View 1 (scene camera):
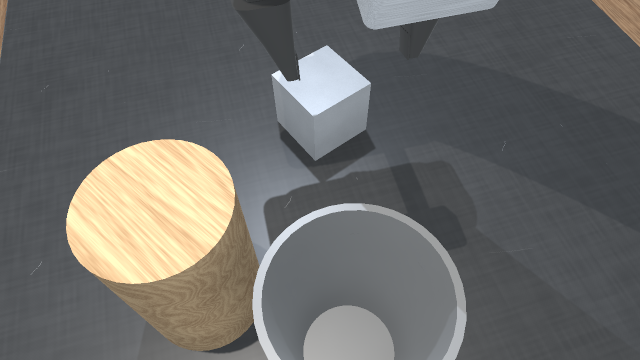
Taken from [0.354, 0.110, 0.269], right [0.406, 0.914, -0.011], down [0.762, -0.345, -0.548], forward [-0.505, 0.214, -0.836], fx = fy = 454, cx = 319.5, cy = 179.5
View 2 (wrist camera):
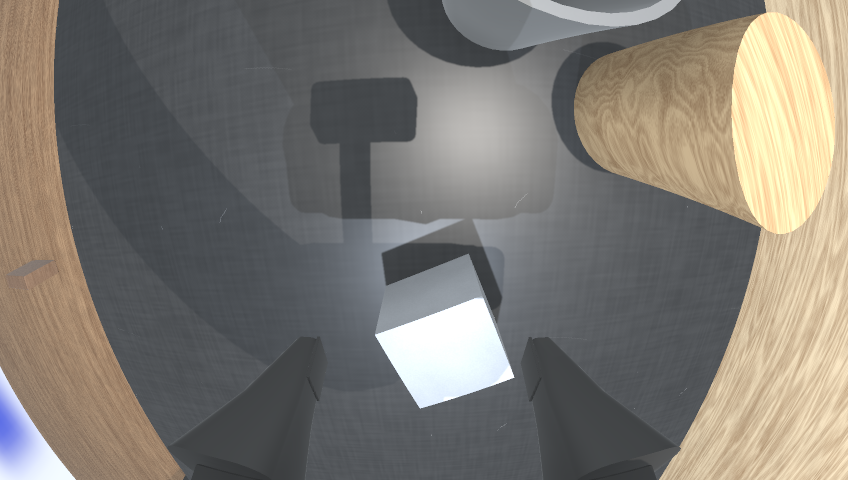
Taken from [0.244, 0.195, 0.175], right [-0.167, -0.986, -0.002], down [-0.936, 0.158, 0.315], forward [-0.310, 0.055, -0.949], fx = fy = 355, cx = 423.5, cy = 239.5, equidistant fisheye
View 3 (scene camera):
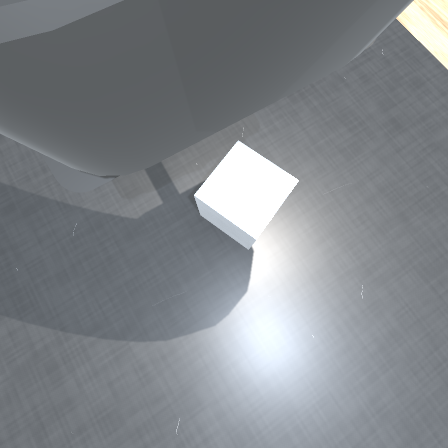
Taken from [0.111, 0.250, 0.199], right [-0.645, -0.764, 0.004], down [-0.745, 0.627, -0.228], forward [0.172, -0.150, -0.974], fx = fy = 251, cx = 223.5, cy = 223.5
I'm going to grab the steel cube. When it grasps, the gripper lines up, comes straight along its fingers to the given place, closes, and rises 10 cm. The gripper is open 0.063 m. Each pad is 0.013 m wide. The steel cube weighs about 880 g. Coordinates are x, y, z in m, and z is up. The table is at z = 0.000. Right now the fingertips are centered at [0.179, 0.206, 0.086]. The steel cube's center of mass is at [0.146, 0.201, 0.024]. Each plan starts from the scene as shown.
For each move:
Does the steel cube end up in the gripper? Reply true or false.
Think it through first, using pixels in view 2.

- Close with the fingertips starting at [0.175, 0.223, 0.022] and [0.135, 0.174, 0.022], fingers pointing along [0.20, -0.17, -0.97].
Open fingertips: [390, 282] and [497, 336]
Their height above the table: 0.022 m
Way in: a finger hits the steel cube at [493, 384].
Answer: false

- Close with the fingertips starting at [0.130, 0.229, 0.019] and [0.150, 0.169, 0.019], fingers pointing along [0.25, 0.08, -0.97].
Open fingertips: [396, 355] and [504, 307]
Their height above the table: 0.019 m
Way in: clear.
The fingers overlap it by 0.033 m from their tips.
Width at the pads: 0.049 m
Once gripped, the pads press on it about 5° from head-on.
Weight: about 880 g
Center of mass: [445, 329]
The pads can hold that.
Answer: true

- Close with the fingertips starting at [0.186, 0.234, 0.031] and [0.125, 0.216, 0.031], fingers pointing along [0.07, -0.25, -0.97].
Open fingertips: [359, 274] and [422, 373]
Their height above the table: 0.031 m
Way in: a finger hits the steel cube at [419, 405].
Answer: false

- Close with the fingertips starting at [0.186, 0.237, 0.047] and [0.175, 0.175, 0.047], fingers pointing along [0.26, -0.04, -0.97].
Open fingertips: [345, 290] and [499, 290]
Their height above the table: 0.047 m
Way in: clear.
The fingers overlap it by 0.003 m from their tips.
They meet a corner or a slope.
That's too steep for friction to hold.
Answer: false

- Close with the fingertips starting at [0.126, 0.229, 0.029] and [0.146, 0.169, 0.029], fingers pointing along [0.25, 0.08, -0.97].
Open fingertips: [398, 371] and [509, 323]
Their height above the table: 0.029 m
Way in: clear.
The fingers overlap it by 0.022 m from their tips.
Width at the pads: 0.049 m
Once gripped, the pads press on it about 5° from head-on.
Weight: about 880 g
Center of mass: [445, 329]
The pads can hold that.
Answer: true
